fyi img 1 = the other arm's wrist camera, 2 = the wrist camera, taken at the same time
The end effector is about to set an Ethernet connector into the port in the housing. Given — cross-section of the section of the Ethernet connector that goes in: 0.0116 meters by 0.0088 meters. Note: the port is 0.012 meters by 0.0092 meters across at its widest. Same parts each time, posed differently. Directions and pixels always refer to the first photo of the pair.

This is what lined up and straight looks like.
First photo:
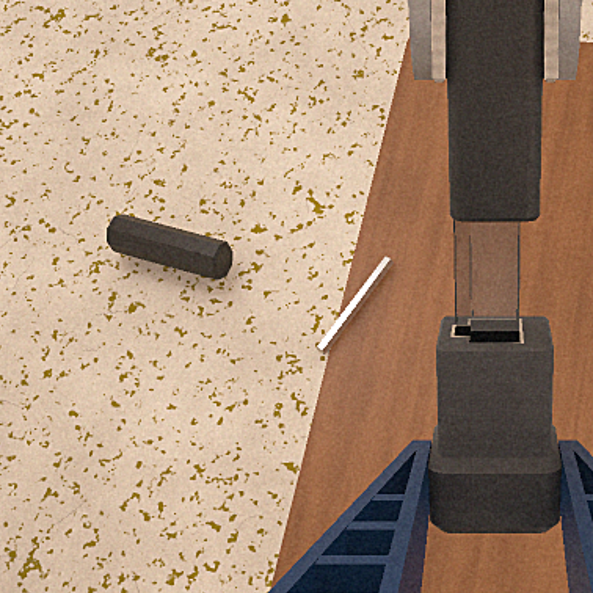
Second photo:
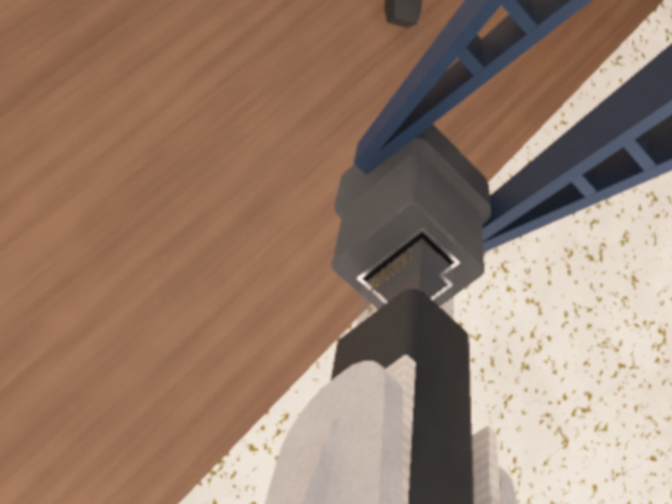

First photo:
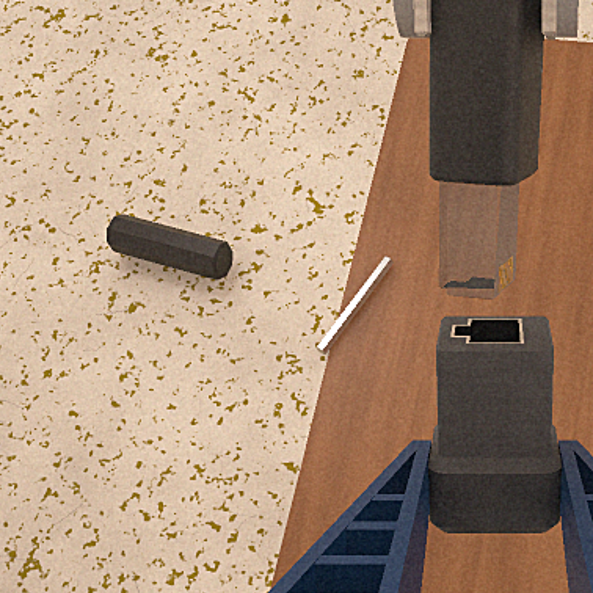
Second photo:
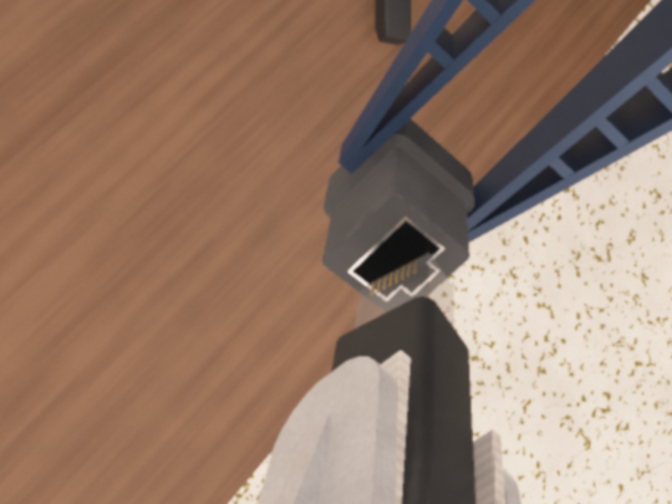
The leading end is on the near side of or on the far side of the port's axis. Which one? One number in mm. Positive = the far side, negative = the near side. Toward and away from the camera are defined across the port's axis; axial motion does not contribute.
-0.6
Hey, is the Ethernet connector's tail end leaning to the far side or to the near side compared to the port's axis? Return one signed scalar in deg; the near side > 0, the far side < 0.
1
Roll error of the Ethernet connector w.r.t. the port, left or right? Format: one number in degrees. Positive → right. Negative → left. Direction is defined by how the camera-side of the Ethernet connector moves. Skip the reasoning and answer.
-15

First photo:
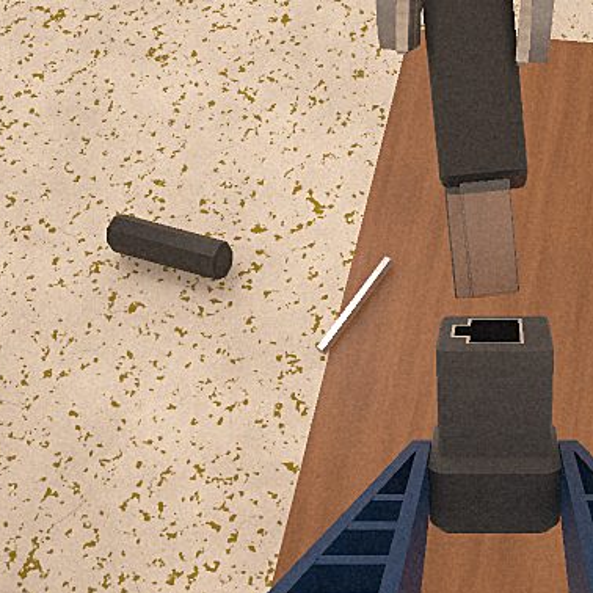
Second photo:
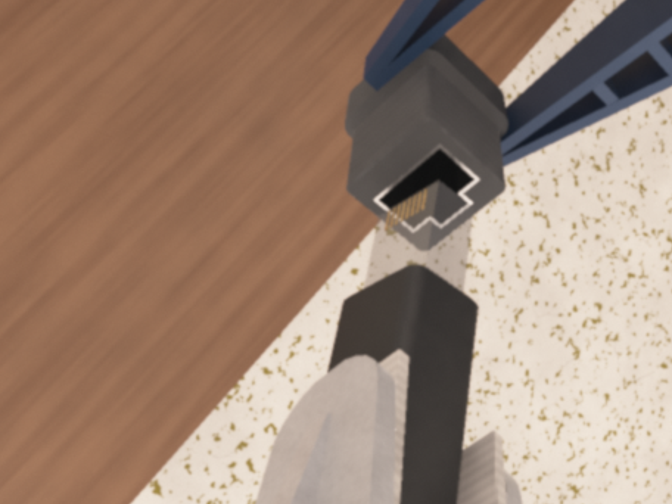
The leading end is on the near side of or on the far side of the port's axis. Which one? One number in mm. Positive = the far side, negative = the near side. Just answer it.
0.0
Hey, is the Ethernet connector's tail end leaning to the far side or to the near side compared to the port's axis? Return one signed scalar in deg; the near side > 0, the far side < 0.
-16
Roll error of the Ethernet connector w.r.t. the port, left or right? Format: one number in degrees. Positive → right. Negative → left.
0

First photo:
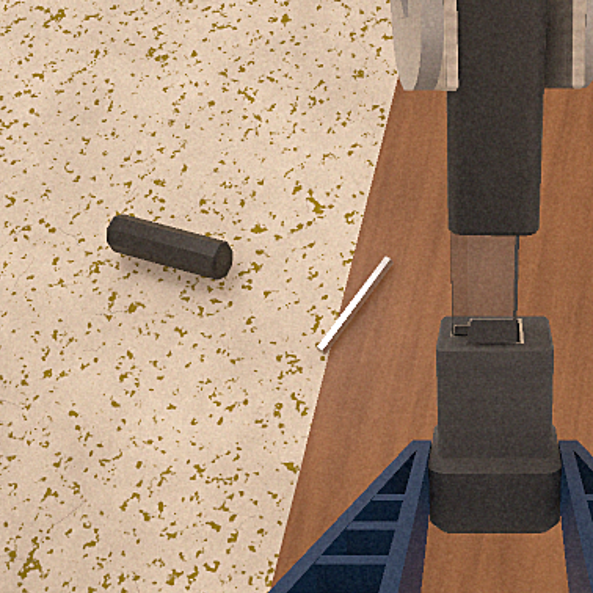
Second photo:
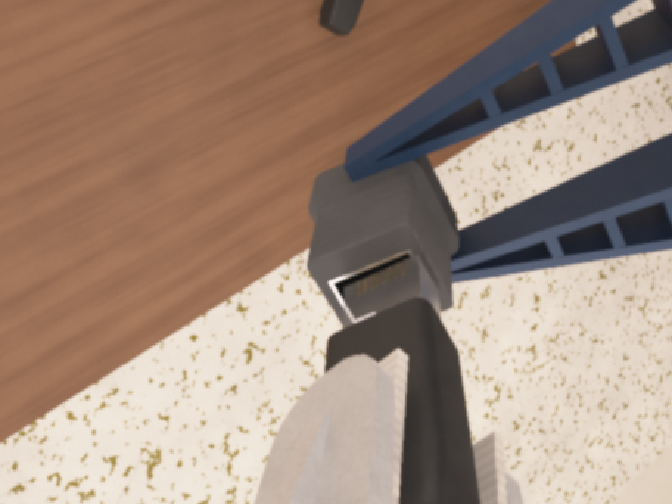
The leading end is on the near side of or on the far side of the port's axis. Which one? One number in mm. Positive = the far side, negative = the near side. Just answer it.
-1.4
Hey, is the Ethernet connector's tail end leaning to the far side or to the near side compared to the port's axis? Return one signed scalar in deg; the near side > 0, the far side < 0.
3
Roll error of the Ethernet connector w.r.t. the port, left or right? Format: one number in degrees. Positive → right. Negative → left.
1

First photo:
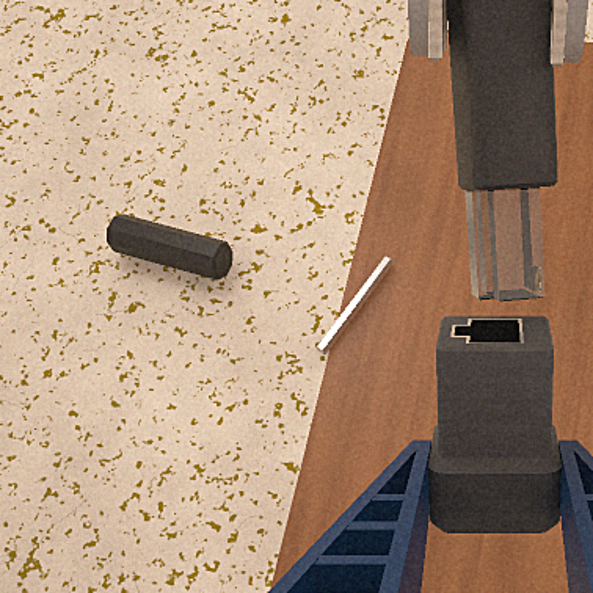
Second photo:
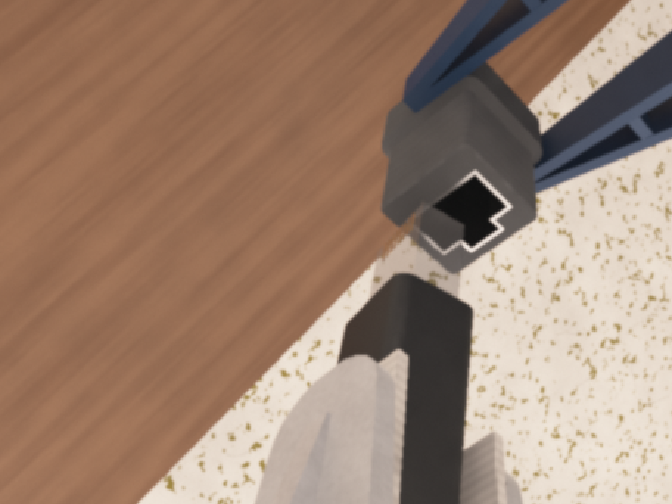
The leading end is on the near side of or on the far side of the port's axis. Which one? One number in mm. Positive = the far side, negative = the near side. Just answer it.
4.8
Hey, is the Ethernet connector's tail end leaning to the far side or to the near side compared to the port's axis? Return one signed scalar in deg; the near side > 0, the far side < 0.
-6
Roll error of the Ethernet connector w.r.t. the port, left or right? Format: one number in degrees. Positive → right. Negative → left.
13

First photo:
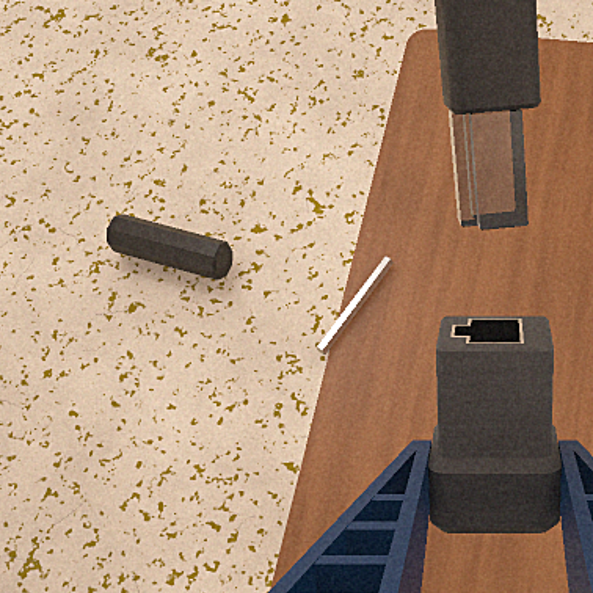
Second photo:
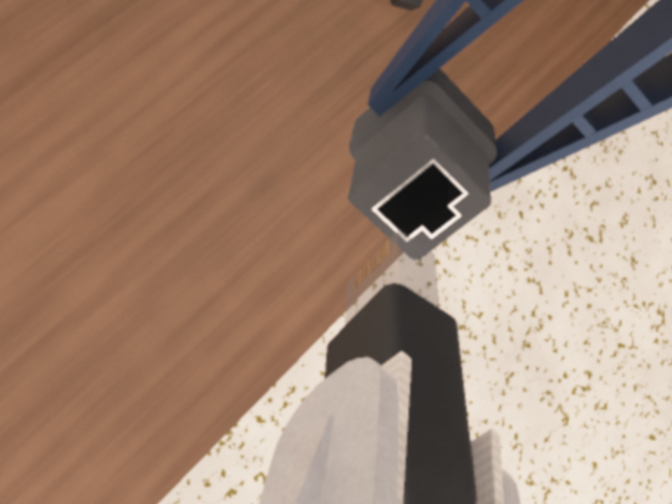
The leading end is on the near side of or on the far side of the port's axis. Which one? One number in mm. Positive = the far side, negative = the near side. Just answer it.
4.5
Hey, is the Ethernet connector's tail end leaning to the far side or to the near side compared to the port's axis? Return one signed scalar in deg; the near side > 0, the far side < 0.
1
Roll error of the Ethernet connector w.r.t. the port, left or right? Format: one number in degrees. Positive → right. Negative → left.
8
